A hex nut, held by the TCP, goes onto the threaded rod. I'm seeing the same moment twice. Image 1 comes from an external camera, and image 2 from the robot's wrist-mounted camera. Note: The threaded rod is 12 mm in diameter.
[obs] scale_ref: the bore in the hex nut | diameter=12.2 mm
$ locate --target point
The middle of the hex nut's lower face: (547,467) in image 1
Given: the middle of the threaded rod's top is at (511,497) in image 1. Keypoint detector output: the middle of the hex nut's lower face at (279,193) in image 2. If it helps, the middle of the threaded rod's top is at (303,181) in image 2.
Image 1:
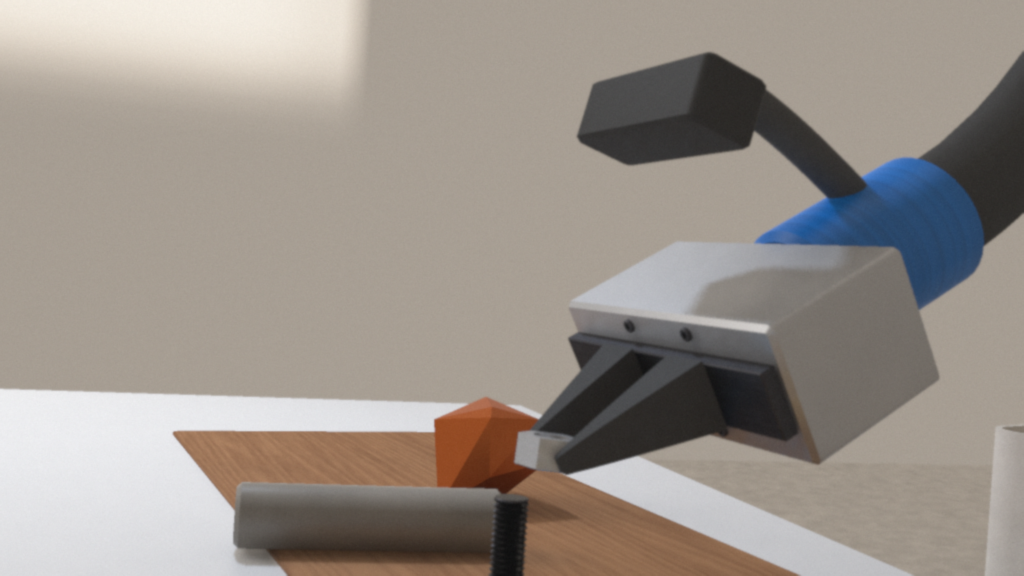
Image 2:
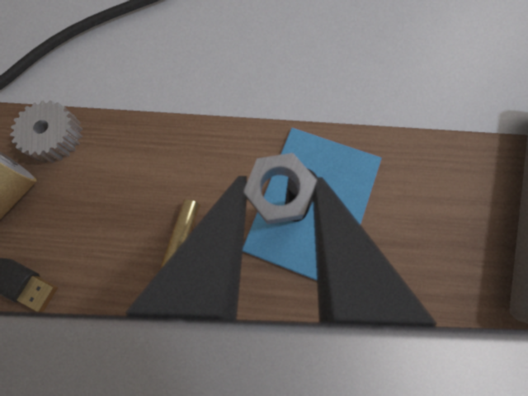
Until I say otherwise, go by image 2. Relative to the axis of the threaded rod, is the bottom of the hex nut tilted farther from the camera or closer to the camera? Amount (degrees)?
4° farther
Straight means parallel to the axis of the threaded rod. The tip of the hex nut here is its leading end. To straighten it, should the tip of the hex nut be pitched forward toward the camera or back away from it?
The tip should be pitched forward toward the camera.
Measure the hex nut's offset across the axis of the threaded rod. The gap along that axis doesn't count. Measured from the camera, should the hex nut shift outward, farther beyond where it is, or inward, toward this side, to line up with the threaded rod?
Outward
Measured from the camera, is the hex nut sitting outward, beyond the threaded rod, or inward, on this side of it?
Inward
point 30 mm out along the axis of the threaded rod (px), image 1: (517,406)
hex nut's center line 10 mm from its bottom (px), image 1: (552,436)
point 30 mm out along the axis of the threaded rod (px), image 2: (312,147)
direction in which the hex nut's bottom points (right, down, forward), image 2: [0.03, 0.20, 0.98]
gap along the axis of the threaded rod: 11.3 mm
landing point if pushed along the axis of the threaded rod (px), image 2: (279,202)
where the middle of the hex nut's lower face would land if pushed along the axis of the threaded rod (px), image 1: (545,502)
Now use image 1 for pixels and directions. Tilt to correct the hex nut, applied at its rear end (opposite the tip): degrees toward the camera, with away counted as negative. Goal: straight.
2°
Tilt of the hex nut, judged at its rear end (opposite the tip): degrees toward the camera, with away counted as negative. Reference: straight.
-2°
